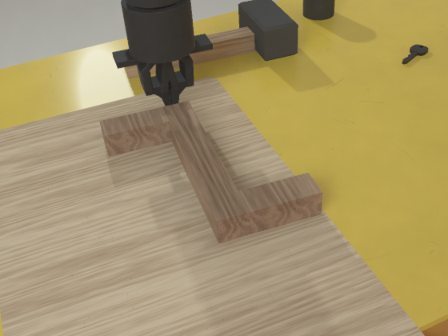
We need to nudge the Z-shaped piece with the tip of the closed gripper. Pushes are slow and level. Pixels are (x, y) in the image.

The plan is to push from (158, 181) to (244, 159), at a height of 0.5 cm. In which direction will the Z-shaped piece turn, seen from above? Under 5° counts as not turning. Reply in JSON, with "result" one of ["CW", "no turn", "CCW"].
{"result": "no turn"}
